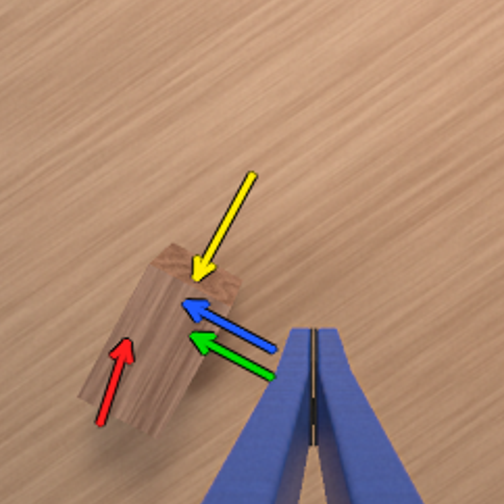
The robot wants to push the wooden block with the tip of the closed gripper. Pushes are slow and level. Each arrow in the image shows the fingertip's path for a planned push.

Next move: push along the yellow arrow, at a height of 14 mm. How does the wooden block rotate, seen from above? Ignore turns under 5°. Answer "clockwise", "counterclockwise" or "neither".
neither
